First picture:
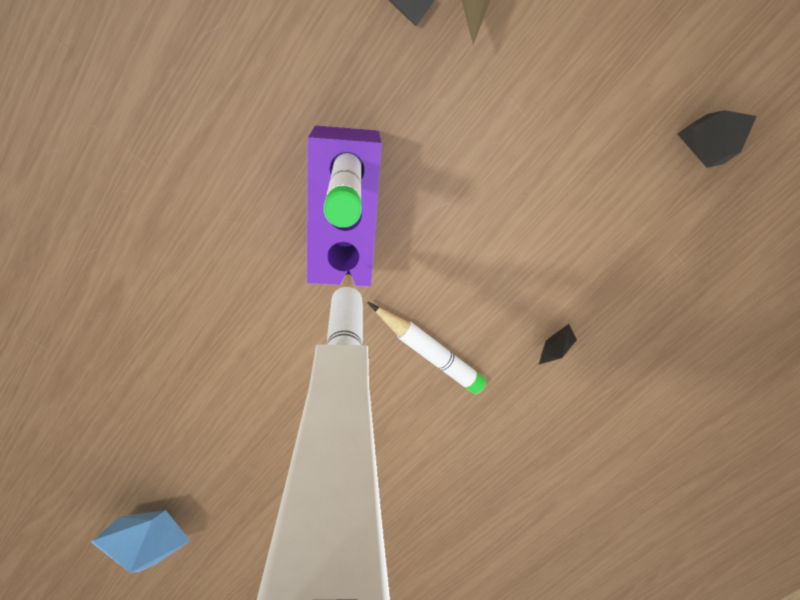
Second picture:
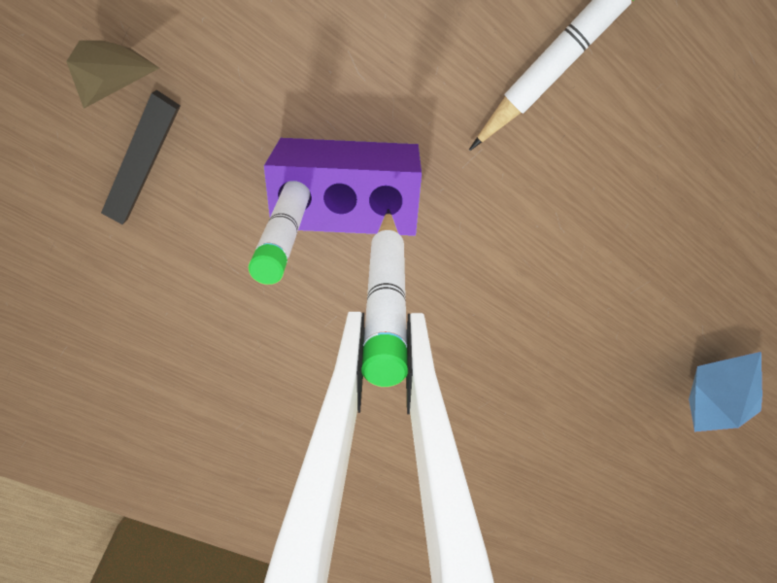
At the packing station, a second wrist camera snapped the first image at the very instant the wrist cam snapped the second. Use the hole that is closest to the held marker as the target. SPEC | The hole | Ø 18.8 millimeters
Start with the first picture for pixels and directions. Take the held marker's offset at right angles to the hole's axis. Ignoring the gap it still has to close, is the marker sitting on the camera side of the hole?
No
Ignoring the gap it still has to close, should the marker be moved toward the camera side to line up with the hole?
Yes
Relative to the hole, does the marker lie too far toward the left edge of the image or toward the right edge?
It lies too far toward the right edge.
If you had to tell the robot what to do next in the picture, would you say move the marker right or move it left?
I'd say move it left.
